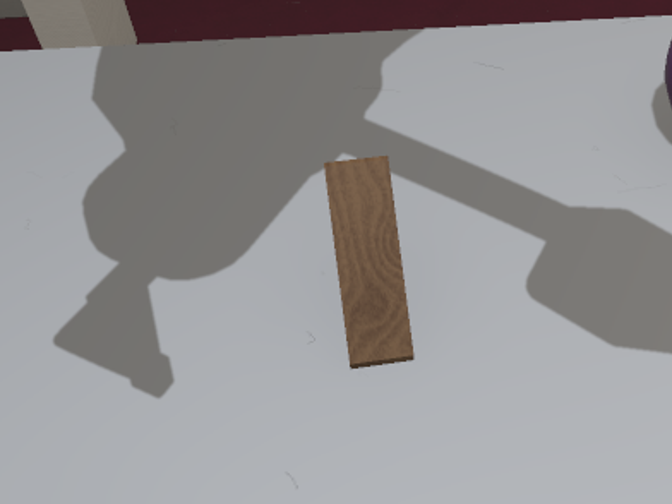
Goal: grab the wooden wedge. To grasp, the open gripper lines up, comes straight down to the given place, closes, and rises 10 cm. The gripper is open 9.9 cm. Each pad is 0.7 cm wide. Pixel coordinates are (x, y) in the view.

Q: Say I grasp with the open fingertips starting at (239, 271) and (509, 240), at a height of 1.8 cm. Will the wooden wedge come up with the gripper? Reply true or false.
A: true
